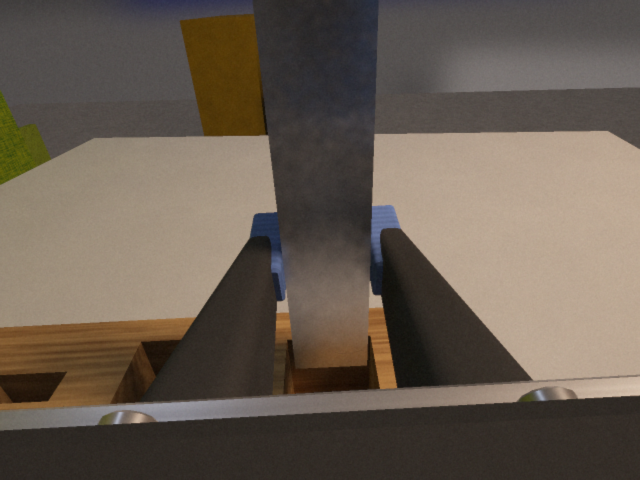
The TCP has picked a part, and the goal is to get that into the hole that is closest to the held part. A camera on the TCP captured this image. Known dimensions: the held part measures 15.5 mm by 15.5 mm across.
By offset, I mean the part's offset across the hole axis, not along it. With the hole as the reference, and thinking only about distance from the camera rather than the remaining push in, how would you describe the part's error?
Further from the camera than the target
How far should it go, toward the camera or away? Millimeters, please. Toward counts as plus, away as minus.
+2.2 mm
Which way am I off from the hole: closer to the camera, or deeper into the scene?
Deeper into the scene.
